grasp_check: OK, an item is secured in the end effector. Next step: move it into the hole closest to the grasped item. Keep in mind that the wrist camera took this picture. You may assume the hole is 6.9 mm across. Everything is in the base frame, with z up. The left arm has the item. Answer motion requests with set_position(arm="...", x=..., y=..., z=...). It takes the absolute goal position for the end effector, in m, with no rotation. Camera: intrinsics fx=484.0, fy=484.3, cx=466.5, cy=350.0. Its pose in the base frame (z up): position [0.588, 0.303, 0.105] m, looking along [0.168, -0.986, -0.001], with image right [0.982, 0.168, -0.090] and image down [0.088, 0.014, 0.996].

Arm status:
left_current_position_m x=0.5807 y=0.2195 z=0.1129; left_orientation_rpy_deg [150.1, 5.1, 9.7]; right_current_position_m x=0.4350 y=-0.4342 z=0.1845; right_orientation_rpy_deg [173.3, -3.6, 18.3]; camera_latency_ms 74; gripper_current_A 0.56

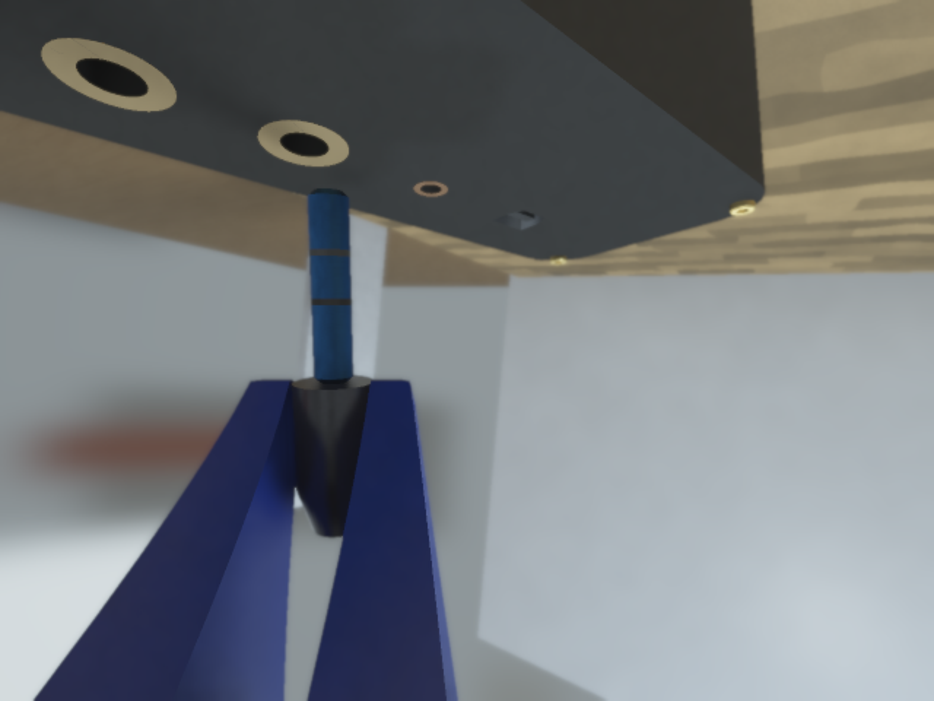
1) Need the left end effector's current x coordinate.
0.5807

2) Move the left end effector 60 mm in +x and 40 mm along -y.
set_position(arm="left", x=0.6407, y=0.1795, z=0.1129)

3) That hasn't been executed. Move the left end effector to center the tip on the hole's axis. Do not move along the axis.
set_position(arm="left", x=0.5776, y=0.2232, z=0.1127)
